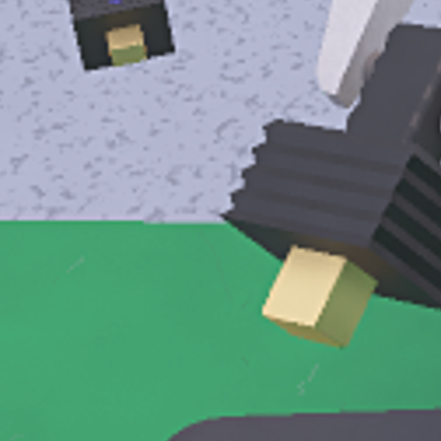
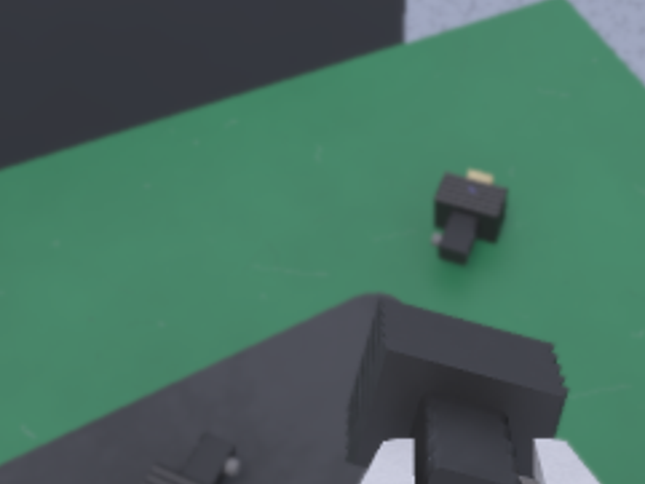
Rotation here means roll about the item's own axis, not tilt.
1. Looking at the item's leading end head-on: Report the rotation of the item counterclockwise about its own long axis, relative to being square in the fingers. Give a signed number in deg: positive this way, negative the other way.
16

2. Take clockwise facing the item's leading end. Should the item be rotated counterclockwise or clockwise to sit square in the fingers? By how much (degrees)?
Clockwise, 16 degrees

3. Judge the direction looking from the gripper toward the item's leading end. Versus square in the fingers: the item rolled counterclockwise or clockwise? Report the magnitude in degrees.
Clockwise, 16 degrees

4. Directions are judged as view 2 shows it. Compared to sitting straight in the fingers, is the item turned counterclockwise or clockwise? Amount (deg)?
Clockwise, 16 degrees

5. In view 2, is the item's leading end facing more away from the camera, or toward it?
Away
